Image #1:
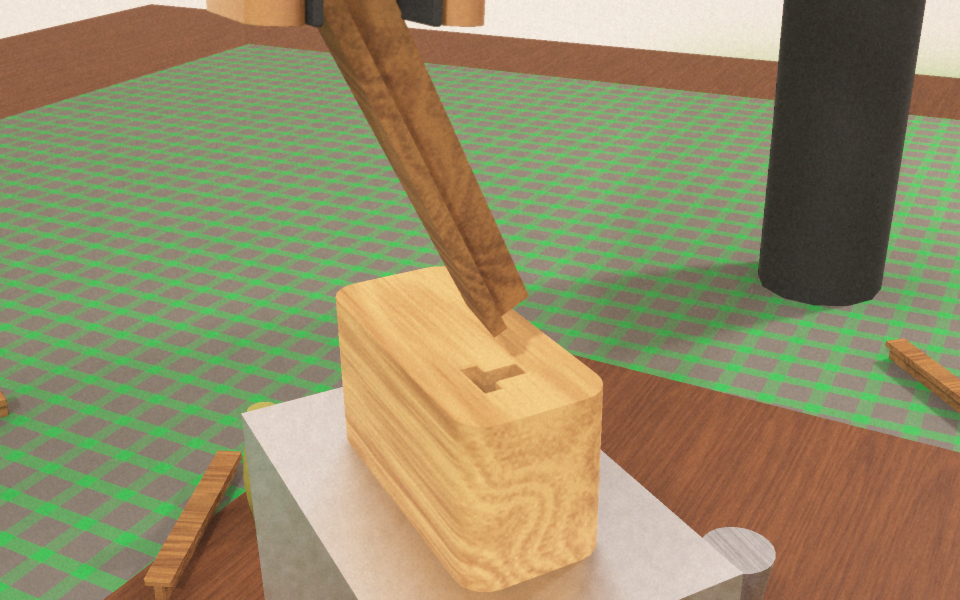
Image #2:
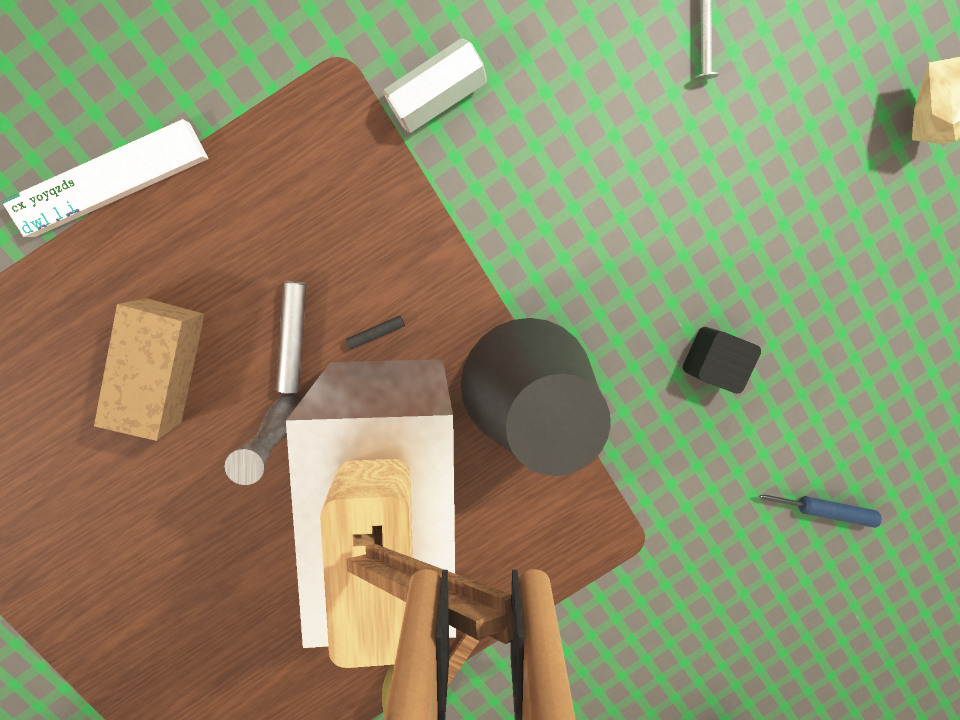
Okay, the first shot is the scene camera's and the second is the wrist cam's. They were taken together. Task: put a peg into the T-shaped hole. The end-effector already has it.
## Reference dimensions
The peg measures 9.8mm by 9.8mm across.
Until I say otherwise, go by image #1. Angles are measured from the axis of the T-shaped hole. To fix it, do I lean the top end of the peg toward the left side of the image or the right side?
Right side

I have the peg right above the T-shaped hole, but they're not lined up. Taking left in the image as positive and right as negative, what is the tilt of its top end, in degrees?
16°

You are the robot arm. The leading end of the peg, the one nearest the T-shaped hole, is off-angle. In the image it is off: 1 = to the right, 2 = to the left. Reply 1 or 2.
1

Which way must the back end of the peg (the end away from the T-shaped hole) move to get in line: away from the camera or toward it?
Away from the camera

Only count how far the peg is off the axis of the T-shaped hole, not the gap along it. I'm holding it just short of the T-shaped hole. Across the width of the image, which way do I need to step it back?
To the left.
